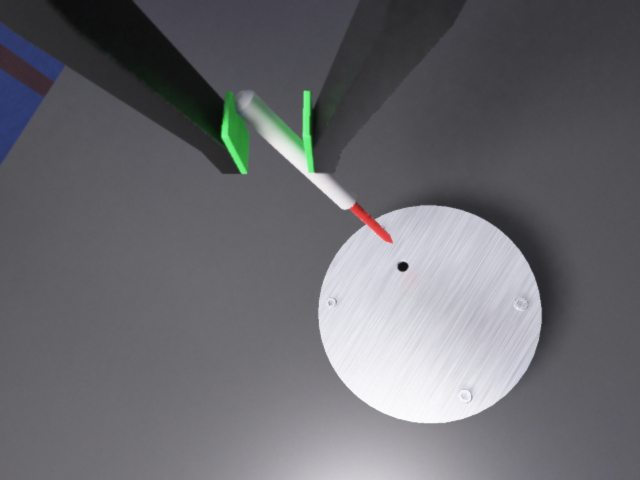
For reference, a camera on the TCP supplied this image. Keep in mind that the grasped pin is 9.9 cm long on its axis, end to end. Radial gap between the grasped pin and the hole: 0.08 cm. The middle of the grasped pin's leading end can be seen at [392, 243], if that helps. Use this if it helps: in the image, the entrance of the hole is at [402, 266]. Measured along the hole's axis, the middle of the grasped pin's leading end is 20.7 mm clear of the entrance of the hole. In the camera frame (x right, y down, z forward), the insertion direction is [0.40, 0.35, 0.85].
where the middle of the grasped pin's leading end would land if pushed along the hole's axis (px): [402, 257]
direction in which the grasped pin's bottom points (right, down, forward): [0.58, 0.44, 0.69]
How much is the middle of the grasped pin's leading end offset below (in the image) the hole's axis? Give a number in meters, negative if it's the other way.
-0.005
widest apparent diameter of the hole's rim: 11 px
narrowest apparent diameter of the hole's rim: 10 px
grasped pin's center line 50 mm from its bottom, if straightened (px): [358, 194]
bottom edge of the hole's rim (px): [403, 271]
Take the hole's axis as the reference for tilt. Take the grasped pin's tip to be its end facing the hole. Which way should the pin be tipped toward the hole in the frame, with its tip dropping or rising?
rising
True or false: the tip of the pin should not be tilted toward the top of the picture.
False
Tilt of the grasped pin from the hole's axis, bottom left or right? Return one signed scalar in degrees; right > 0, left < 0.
+12
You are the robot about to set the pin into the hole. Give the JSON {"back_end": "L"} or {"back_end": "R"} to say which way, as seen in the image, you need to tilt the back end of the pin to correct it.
{"back_end": "R"}
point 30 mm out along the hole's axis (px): [387, 245]
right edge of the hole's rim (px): [408, 265]
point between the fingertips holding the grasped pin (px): [278, 154]
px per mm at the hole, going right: 2.0
